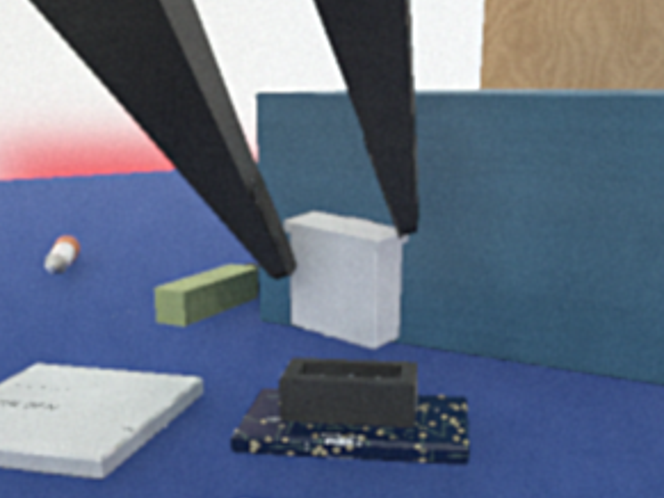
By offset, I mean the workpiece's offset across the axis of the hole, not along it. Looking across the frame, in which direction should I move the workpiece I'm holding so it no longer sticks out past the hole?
To the right.

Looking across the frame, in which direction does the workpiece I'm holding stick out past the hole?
To the left.

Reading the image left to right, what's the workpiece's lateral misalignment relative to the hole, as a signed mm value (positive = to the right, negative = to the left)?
-1.3 mm

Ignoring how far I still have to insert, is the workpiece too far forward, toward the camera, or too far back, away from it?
It's too far forward.

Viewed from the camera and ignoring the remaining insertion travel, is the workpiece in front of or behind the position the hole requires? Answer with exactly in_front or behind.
in_front

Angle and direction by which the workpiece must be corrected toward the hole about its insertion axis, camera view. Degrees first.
32° counterclockwise

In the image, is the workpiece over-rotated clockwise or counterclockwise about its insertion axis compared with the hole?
clockwise

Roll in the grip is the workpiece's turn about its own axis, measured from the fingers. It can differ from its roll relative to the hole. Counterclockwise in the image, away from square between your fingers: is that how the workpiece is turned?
No

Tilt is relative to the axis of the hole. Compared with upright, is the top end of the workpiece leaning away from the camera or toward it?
toward

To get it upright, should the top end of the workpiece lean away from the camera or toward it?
away

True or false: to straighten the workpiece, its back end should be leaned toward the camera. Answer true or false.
false
